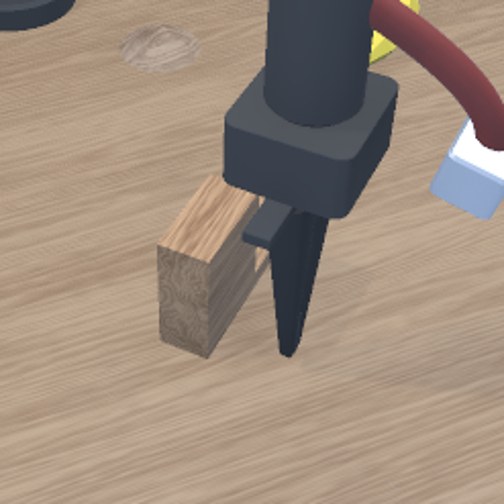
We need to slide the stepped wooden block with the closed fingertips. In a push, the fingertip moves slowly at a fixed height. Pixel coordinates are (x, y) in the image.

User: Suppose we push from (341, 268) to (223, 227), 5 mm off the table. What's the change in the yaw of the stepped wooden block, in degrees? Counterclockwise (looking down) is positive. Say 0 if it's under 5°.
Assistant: 30
